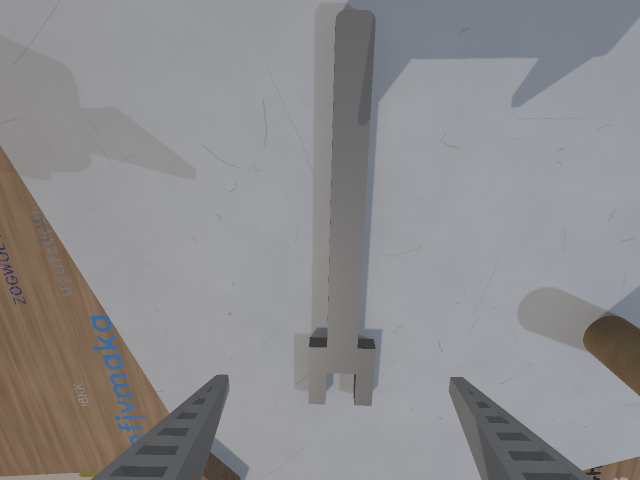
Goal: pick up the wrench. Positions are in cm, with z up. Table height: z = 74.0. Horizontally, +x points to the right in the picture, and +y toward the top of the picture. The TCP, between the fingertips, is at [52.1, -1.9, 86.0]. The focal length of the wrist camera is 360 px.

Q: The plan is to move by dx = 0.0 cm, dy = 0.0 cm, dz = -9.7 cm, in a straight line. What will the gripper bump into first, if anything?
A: Nothing

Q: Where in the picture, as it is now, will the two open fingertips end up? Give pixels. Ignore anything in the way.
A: [273, 267] and [395, 267]

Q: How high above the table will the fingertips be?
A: 2.3 cm
